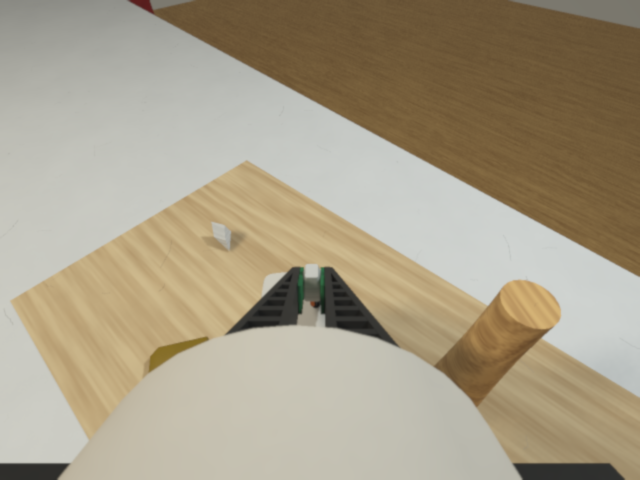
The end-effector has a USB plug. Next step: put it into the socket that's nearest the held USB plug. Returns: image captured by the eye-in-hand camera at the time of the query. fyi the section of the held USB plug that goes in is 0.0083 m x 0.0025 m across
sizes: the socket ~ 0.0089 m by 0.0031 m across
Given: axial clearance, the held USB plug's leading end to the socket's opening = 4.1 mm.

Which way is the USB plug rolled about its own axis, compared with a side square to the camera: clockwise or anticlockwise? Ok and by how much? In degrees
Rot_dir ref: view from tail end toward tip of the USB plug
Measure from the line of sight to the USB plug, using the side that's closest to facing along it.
clockwise, 2°
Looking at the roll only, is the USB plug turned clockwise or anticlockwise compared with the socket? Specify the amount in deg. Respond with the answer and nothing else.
anticlockwise, 1°
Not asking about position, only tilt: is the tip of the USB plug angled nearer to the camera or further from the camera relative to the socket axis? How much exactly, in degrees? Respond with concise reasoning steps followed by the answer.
If it were straight, the USB plug would be seen about 33° from end-on
It's seen about 30° from end-on
Its tail end leans 33 - 30 = 3° nearer to the camera, so its tip points further from the camera
Answer: further, 3°
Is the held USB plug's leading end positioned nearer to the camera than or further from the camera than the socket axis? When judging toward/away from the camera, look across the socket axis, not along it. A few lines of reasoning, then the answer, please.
Tip at (312, 299), socket at (316, 299)
Gap along the axis ≈ 4.1 mm
Pushed straight in, it lands at (314, 303)
Its miss has a component of 3.0 px nearer to the camera
Scale that way ≈ 1.58 px/mm
Offset = 3.0 / 1.58 = 1.9 mm
Answer: nearer
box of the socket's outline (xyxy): [313, 292, 319, 306]
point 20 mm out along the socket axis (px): (308, 279)
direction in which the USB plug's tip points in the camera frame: [0.00, 0.65, 0.76]
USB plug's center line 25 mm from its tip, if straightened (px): (302, 273)
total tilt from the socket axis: 10°
